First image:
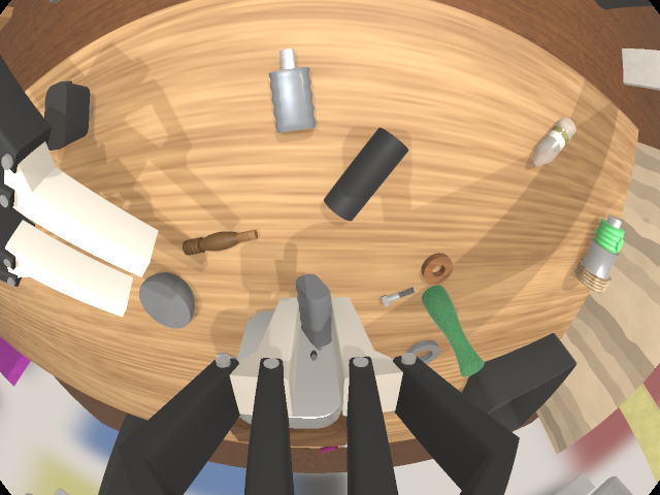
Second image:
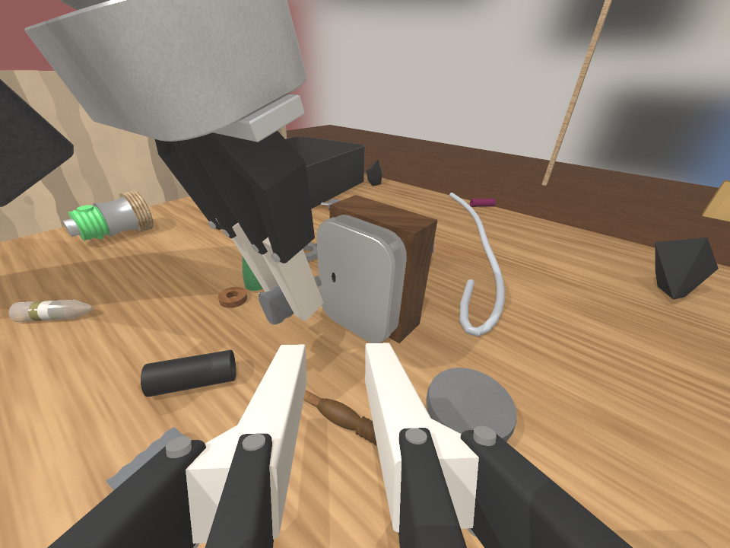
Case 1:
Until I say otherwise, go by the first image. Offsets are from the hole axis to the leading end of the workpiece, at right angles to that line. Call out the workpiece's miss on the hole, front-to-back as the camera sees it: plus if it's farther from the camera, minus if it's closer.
-2.3 mm
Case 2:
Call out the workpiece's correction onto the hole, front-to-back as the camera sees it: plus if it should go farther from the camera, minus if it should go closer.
+2.3 mm
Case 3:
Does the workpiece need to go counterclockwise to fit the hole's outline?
No
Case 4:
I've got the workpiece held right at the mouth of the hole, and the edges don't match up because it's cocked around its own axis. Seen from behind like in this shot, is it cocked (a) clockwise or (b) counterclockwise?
b
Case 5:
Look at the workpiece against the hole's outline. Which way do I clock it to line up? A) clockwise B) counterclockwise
A
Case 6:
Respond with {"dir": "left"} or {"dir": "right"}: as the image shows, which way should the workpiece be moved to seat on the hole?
{"dir": "left"}
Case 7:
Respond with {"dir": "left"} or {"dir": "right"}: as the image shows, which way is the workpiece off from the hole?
{"dir": "right"}
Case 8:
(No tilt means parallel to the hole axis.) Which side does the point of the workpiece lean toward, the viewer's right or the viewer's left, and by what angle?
The viewer's right, 3°
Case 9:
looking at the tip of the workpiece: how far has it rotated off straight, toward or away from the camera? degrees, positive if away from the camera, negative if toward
+2°
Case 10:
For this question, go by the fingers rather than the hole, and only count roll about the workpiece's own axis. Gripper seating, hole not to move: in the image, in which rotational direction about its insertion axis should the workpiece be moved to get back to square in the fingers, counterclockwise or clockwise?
Clockwise
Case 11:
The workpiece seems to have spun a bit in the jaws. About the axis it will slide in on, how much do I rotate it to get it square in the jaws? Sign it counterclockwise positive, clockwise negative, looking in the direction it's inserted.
-27°
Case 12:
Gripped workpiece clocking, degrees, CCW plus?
+27°
